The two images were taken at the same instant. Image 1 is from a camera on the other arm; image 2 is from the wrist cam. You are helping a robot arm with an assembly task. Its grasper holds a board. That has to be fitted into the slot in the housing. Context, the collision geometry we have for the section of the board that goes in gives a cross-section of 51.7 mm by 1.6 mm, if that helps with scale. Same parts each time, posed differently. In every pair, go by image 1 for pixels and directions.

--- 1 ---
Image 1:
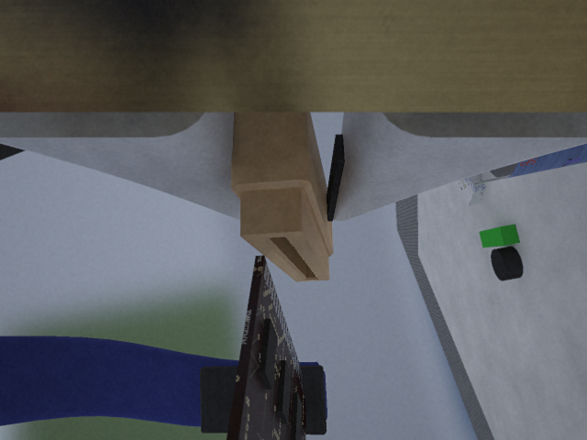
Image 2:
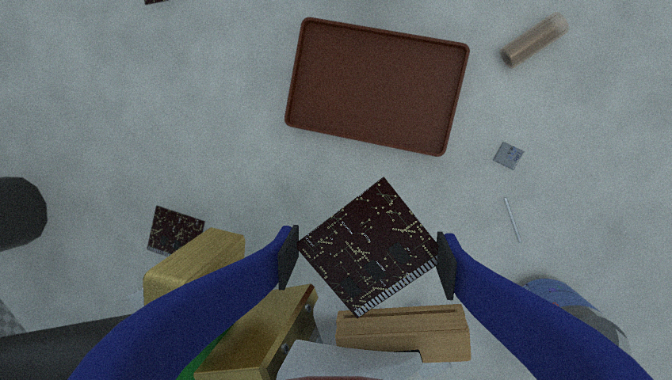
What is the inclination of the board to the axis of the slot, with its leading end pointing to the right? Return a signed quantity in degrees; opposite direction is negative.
4
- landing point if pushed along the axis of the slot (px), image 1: (284, 267)

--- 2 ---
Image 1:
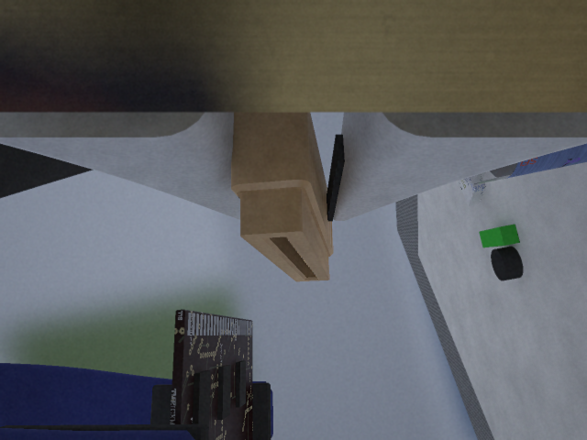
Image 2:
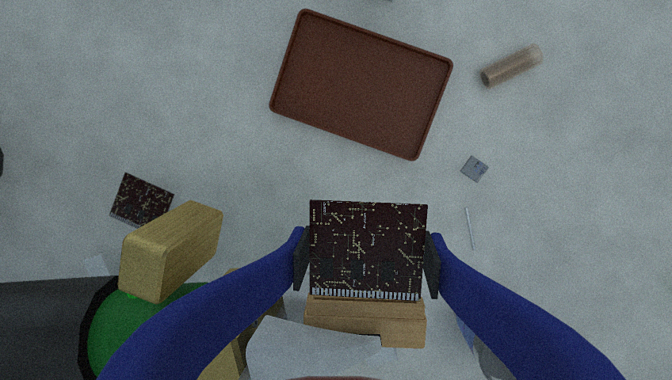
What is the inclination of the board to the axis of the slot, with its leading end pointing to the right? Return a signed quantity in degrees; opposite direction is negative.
0
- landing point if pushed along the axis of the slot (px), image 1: (225, 267)

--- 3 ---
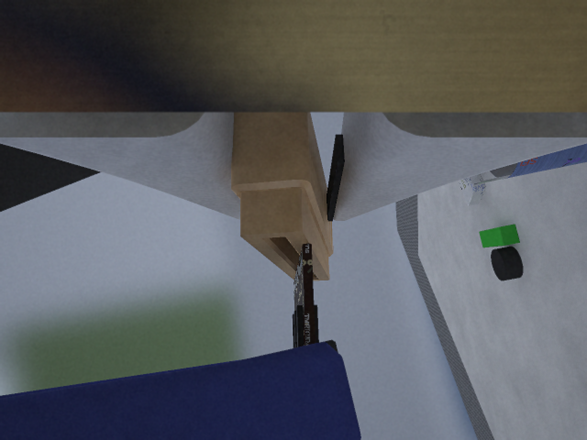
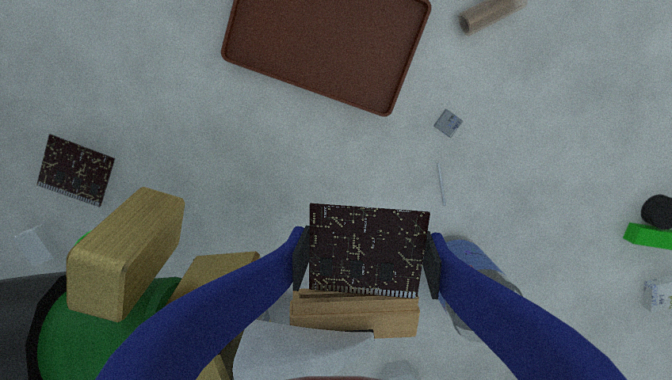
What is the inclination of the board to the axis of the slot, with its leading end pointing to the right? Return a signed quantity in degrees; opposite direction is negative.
0
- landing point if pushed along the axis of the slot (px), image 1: (300, 266)

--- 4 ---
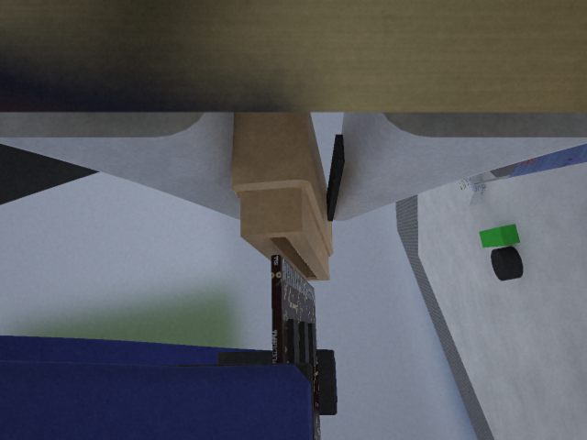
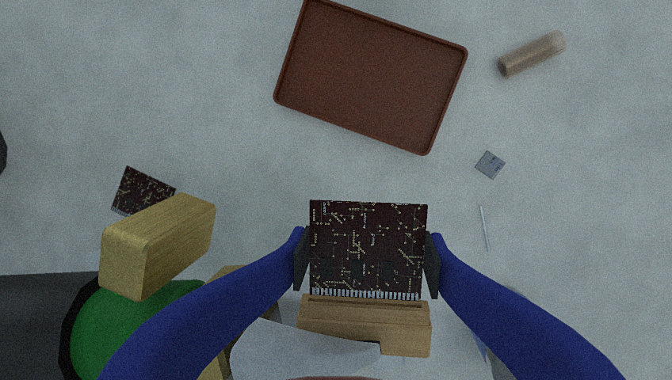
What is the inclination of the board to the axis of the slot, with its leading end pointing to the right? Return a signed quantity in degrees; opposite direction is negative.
0
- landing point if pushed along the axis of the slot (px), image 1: (298, 264)
